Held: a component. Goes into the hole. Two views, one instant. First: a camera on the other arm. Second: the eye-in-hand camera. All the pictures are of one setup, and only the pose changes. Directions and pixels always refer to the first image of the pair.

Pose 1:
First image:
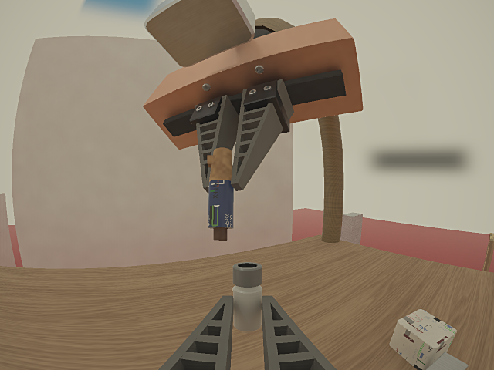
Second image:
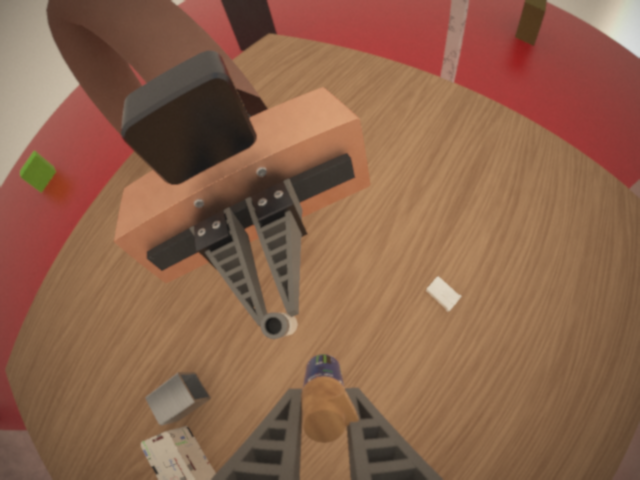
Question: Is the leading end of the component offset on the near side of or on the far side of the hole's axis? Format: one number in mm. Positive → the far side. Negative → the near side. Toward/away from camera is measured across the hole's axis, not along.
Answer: 19.1

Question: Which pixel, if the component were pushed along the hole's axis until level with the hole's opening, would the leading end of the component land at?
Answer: [220, 253]

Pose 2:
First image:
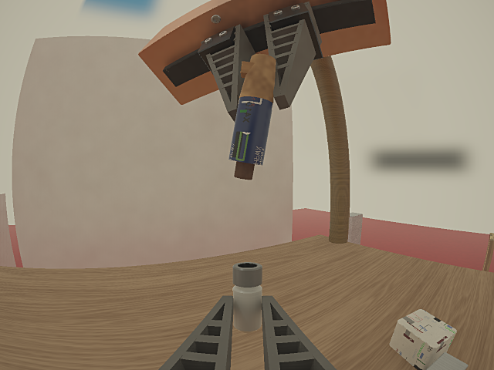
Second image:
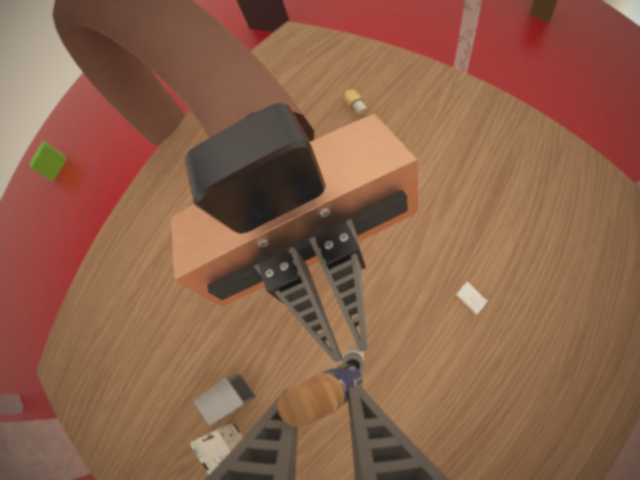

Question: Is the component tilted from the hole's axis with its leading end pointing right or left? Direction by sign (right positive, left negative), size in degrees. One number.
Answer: -10

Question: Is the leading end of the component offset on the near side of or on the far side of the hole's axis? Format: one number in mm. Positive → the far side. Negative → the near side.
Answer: -3.3

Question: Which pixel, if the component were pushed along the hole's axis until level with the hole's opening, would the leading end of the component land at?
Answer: [243, 268]

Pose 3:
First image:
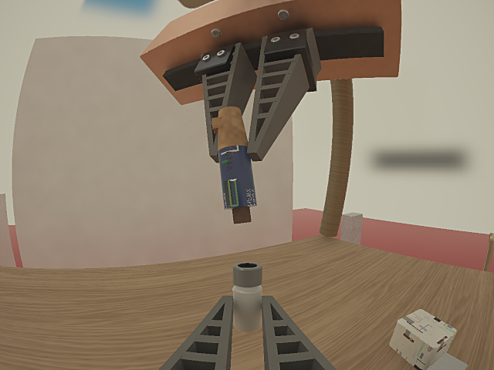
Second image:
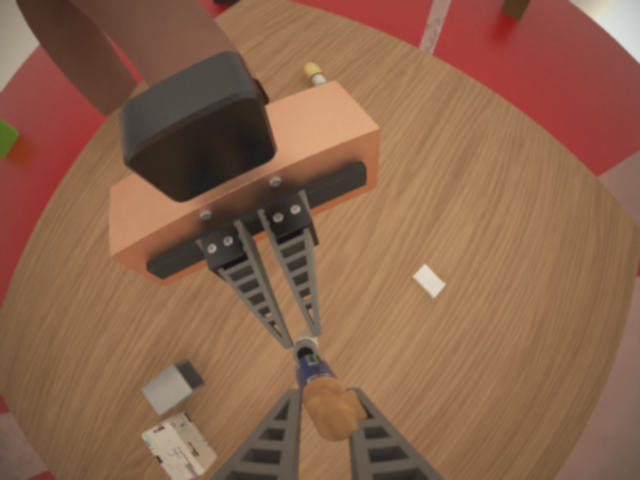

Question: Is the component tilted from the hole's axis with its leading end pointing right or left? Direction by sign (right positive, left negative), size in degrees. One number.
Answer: 7

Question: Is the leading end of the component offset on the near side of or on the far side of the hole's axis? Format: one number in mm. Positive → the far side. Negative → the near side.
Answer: 0.2

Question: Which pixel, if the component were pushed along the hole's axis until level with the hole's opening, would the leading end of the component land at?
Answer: [242, 265]
